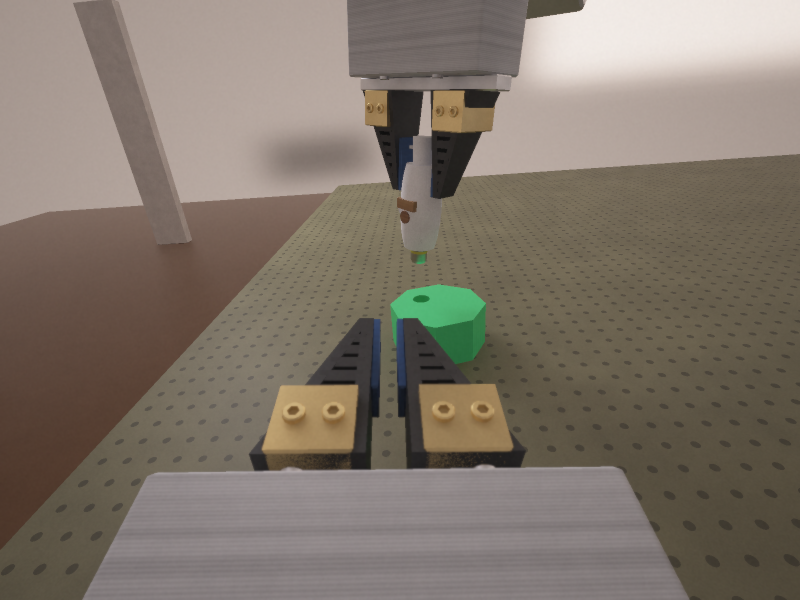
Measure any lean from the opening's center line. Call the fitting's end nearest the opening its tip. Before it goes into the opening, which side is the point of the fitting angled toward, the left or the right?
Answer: It's angled toward the left.

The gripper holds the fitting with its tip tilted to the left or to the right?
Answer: The tip is tilted to the left.

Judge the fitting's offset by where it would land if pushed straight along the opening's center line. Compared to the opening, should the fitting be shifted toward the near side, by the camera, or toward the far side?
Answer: Toward the far side, 2.3 mm.

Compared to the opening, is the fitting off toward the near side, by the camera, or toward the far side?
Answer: Toward the near side, 2.3 mm.

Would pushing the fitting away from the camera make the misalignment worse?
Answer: No
